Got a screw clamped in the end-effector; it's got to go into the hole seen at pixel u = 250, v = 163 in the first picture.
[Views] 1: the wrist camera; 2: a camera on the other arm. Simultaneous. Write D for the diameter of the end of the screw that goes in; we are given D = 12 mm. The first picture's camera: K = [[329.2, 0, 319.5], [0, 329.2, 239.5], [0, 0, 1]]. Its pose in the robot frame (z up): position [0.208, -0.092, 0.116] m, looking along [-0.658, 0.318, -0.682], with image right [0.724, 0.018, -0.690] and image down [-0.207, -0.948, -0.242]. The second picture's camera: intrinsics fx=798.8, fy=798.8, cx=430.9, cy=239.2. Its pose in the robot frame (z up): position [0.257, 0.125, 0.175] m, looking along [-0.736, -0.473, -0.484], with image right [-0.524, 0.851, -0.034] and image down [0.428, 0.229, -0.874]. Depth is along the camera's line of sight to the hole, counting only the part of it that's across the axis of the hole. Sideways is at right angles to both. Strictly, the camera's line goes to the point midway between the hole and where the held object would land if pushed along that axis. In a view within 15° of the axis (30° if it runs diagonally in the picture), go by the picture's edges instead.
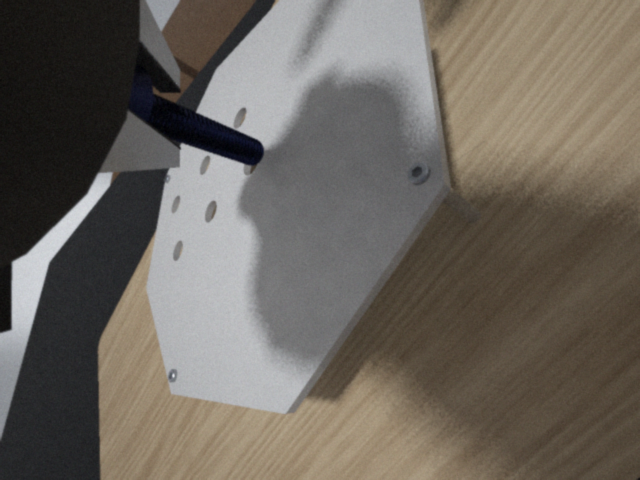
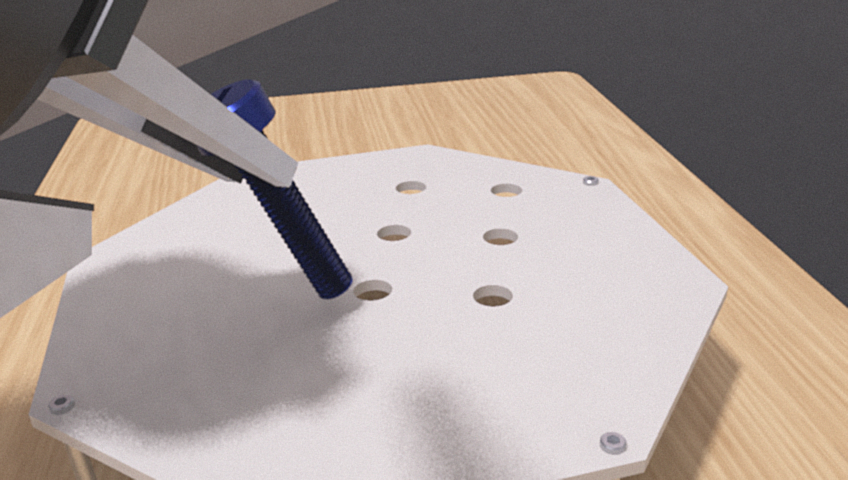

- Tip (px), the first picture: (253, 152)
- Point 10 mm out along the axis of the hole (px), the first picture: (232, 154)
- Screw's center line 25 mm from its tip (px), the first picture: (210, 136)
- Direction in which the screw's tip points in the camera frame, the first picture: [0.46, 0.01, 0.89]
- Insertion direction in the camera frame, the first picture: [0.69, 0.24, 0.68]
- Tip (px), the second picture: (336, 287)
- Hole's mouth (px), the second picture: (372, 290)
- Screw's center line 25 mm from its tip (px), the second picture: (296, 223)
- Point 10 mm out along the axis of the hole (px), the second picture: (370, 262)
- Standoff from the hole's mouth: 0.0073 m
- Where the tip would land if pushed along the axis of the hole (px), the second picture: (338, 307)
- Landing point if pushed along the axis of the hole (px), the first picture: (267, 159)
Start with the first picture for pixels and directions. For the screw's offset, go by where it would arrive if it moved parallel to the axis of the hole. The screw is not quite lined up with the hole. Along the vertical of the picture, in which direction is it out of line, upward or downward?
Upward
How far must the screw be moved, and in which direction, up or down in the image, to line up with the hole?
4.9 mm down
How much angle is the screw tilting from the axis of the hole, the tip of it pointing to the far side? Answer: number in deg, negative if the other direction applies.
22
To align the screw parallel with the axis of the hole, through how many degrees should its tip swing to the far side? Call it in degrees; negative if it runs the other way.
-22
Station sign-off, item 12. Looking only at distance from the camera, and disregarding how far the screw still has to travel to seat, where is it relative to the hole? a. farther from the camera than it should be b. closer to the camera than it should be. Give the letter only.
b
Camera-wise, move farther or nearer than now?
Farther
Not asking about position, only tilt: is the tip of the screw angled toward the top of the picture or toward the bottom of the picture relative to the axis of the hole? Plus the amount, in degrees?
4° up
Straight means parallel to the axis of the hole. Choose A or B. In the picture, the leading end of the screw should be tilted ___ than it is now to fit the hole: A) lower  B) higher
A
